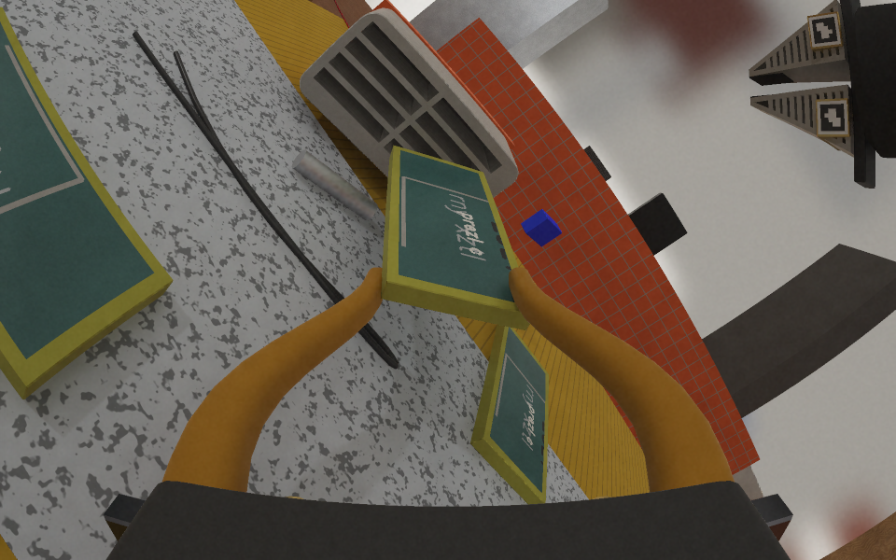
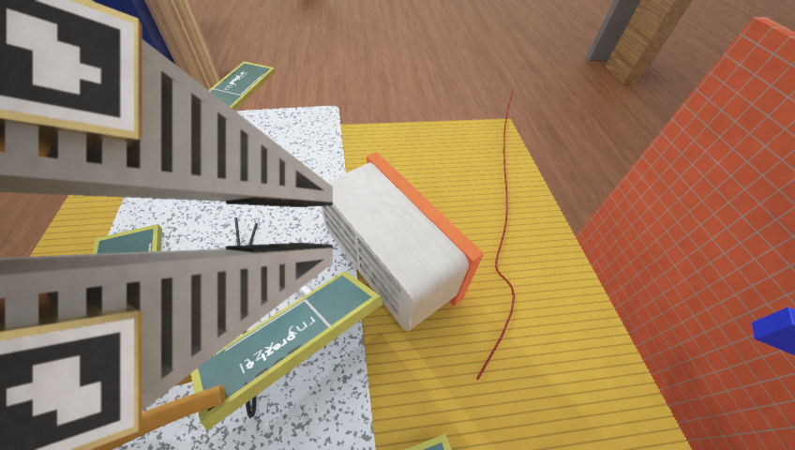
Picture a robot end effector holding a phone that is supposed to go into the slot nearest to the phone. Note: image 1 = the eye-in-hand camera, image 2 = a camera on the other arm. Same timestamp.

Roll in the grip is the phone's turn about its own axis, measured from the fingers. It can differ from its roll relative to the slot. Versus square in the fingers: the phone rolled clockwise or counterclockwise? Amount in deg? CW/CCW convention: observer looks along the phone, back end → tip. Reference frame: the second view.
Clockwise, 20.0°
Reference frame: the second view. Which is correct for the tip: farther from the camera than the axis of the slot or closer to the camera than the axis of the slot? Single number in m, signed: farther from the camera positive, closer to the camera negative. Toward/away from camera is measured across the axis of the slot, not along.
-0.0021
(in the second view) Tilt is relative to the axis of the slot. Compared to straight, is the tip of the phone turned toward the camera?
No
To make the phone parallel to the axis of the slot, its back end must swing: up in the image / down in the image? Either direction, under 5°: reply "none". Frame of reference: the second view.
none
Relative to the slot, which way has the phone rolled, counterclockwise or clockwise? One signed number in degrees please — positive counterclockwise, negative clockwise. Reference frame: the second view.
30.1
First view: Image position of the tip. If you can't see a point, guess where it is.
[437, 164]
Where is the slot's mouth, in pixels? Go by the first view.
[435, 162]
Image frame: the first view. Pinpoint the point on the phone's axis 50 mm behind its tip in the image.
[443, 203]
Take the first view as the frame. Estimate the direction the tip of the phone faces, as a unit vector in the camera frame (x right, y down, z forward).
[-0.08, -0.59, 0.80]
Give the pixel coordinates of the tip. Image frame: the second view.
[362, 285]
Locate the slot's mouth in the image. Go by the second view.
[378, 281]
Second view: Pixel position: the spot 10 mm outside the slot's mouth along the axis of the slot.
[368, 287]
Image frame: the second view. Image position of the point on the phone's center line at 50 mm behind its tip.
[307, 322]
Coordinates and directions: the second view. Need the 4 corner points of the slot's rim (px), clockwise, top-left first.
[359, 254], [399, 304], [398, 309], [359, 260]
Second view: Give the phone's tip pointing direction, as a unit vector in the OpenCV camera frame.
[0.76, -0.46, 0.45]
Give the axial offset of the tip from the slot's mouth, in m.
0.0134 m
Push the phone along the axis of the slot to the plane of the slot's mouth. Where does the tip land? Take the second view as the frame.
[376, 277]
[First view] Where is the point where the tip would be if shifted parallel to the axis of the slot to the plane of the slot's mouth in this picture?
[437, 156]
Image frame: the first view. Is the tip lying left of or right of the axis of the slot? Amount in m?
Right, 0.0011 m
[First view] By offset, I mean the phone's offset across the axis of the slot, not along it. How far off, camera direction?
3.8 mm too close to the camera.
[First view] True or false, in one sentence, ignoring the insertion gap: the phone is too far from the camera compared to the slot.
False, it is not too far from the camera.
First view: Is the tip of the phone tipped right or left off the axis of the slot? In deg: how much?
Left, 3.5°
